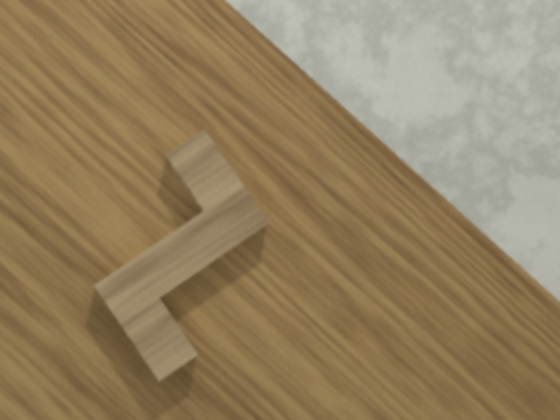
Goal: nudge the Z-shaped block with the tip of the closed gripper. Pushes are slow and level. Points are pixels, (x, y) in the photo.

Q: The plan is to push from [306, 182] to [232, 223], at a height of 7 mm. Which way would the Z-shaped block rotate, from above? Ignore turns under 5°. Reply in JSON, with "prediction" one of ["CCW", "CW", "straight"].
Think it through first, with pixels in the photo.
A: In the photo, it goes mostly left.
The center of mass is at [181, 254].
The push's line passes through the center of mass.
Pushing left, through the center of mass, slides it with almost no turn.
Answer: {"prediction": "straight"}
